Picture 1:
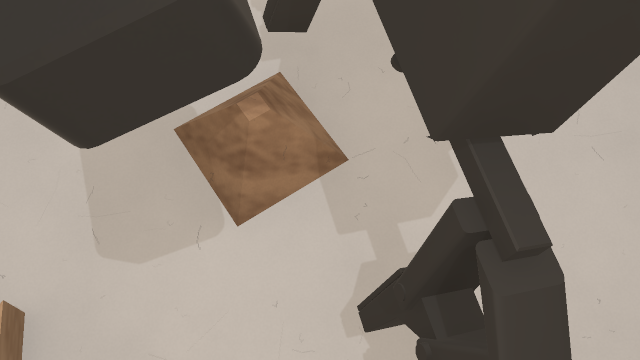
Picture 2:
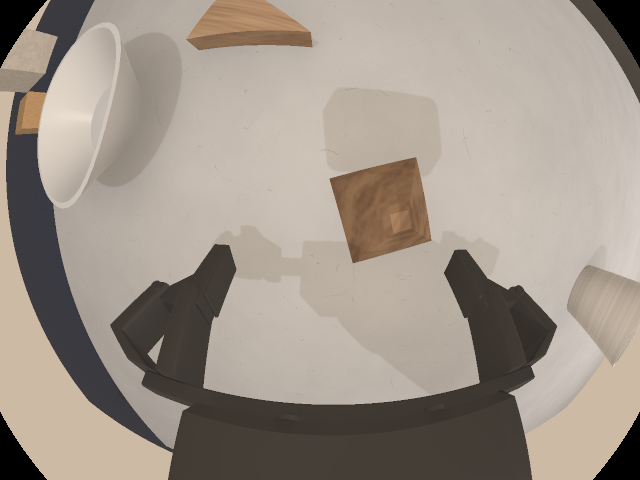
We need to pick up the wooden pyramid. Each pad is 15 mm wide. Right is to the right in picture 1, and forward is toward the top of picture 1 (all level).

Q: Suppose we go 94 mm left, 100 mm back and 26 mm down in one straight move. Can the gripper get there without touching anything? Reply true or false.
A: false
